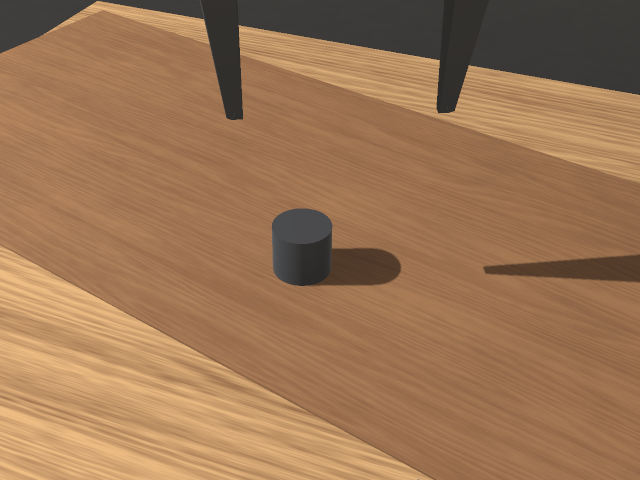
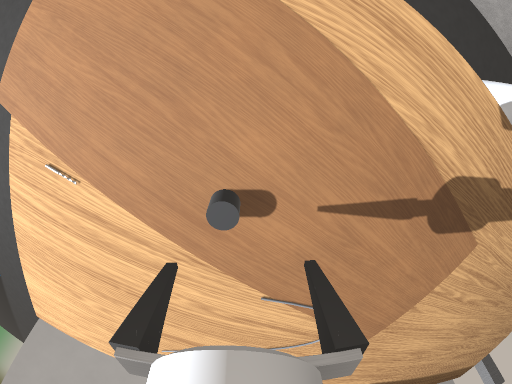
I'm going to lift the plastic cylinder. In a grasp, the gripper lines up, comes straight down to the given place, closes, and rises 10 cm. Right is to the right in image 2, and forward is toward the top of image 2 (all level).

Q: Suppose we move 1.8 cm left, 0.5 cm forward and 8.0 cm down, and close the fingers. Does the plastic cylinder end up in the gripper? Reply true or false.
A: true
